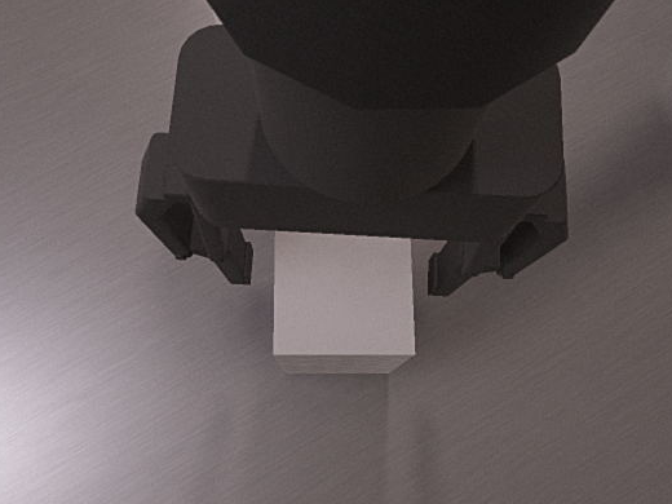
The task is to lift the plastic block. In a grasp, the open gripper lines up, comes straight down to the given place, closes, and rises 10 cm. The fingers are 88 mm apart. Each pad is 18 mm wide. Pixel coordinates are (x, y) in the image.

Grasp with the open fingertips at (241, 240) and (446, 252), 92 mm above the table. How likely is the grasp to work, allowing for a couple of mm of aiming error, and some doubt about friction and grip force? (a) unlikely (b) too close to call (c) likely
b
